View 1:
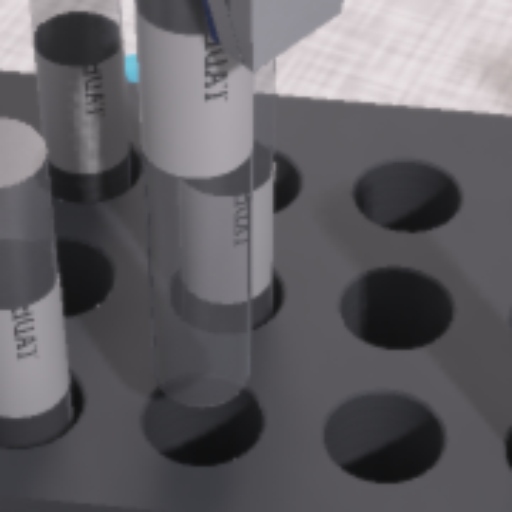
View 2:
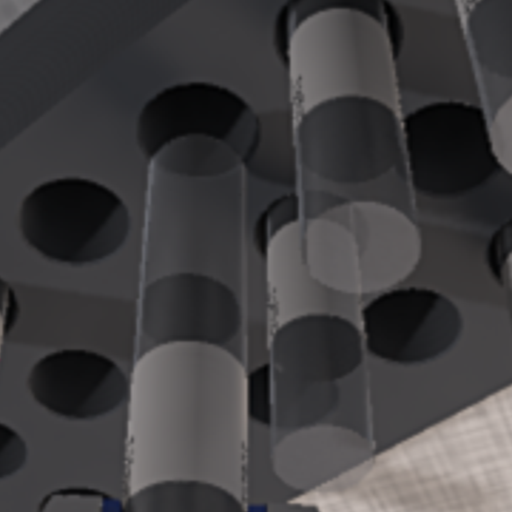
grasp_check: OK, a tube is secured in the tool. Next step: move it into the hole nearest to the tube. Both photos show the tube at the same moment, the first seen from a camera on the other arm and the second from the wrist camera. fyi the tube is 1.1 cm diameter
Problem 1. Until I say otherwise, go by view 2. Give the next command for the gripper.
It's lined up and straight, so guide it straight in.
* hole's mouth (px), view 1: (203, 418)
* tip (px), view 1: (202, 374)
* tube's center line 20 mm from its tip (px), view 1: (199, 244)
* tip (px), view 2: (197, 169)
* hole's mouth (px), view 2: (198, 132)
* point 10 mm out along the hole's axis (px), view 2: (196, 183)
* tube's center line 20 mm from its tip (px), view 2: (193, 285)
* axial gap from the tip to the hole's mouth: 7 mm
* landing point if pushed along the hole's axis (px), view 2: (198, 132)
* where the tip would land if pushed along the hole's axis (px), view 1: (203, 418)

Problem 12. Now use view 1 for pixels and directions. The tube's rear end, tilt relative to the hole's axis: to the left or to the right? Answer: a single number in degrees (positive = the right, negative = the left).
+0.1
